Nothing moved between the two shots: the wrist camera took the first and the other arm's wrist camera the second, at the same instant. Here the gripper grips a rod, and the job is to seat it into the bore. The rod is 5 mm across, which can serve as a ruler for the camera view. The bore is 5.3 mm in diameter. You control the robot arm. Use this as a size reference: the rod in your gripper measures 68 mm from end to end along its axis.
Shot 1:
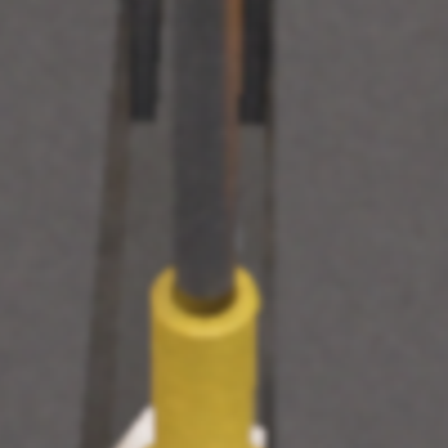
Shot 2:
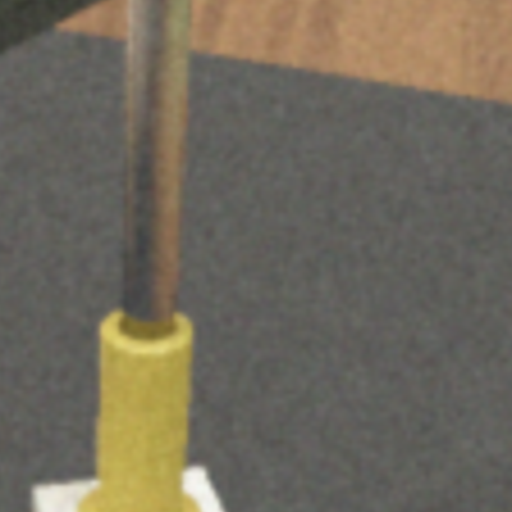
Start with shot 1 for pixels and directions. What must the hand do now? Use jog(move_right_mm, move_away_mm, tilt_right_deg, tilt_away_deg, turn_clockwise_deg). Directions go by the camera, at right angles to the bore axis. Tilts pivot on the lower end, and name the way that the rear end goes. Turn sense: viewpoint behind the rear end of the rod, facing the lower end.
jog(0.0, -0.1, 0, 0, 0)
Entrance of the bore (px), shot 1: [204, 293]
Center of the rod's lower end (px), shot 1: [204, 273]
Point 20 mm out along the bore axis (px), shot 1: [208, 89]
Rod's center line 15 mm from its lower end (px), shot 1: [206, 121]
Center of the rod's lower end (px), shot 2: [149, 306]
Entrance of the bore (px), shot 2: [147, 325]
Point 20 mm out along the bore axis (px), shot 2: [155, 116]
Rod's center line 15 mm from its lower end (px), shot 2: [154, 150]
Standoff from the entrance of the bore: 1.9 mm
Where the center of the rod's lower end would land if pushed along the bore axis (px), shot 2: [148, 325]
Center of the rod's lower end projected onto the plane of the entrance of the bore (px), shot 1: [204, 291]
